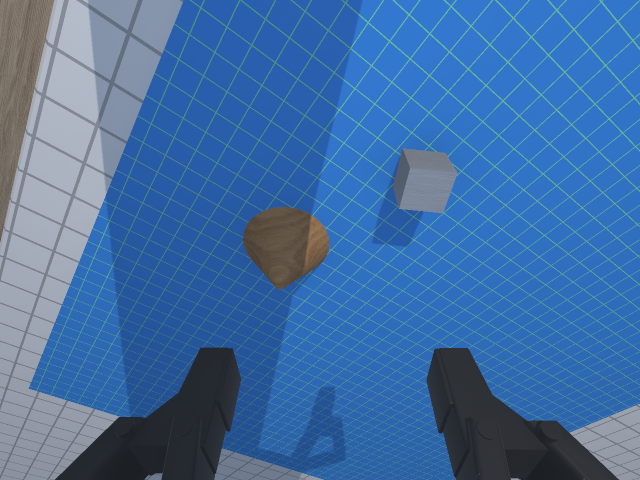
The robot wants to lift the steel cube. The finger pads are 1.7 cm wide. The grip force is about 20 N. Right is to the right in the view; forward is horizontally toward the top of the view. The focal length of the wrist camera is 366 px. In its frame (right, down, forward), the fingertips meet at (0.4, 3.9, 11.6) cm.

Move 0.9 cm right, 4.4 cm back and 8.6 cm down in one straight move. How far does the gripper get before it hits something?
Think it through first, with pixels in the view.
Path of the gripper's tip: (332, 364) to (345, 278)
Height above the table: 9.1 cm to 0.4 cm
After 6.6 cm, a finger hits the cone at (277, 288).
Answer: About 6.6 cm
